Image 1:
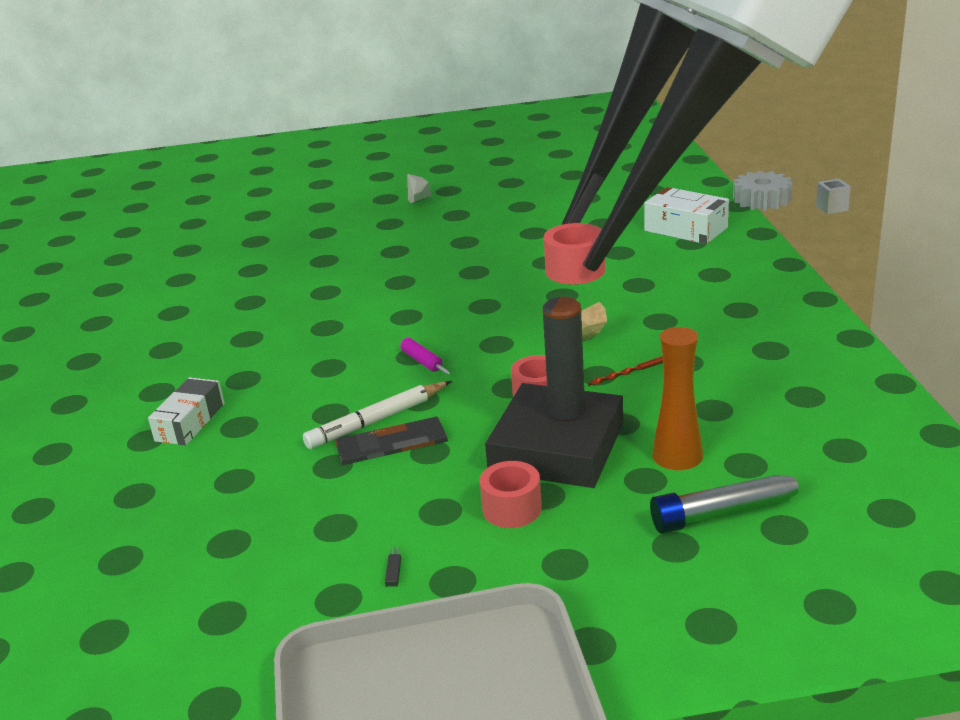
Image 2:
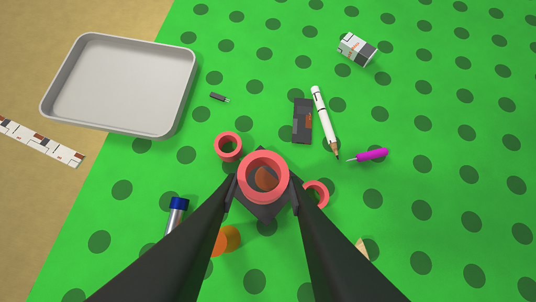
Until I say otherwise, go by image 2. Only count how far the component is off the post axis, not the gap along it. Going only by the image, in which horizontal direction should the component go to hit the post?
Rightward

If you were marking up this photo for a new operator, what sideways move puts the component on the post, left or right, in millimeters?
Right, 4.1 mm

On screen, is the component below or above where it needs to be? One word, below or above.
below
